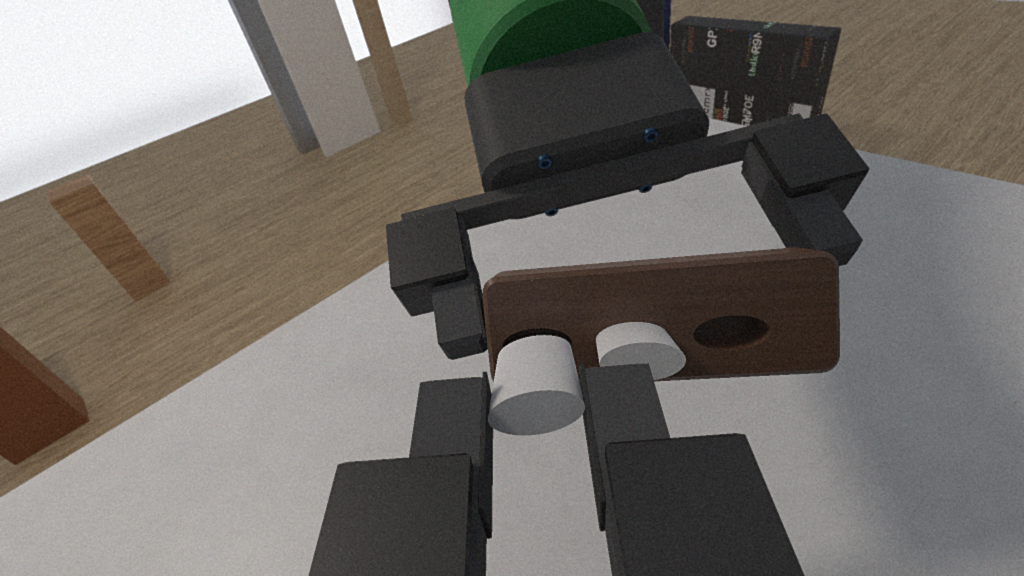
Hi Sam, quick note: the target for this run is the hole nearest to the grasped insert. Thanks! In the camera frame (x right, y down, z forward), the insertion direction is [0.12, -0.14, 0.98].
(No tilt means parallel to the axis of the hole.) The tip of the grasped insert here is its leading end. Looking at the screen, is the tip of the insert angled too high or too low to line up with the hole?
Too high
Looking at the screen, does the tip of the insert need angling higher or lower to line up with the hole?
Lower
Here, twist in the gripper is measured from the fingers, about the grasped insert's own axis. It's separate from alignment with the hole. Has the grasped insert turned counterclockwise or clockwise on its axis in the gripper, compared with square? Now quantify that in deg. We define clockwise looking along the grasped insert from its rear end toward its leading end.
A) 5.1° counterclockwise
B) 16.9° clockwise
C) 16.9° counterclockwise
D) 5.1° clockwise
A
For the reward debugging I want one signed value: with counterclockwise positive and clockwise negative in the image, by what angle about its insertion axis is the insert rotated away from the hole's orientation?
5.1°
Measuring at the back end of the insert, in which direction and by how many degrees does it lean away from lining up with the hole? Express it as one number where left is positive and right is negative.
-5.1°
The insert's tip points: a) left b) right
a
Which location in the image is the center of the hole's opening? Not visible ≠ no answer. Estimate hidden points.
[536, 344]
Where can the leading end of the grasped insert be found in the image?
[534, 352]
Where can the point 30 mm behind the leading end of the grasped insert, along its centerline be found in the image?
[535, 404]
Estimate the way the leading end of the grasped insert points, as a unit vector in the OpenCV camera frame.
[0.03, -0.22, 0.98]
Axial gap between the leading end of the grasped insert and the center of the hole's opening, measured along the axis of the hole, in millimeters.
Unclear from nearly end-on: about 6 to 21 mm. A side view would settle it.
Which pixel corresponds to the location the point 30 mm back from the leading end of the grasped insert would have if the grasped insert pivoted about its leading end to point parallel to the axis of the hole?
[522, 392]
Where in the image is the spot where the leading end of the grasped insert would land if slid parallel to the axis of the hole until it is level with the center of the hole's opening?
[536, 344]
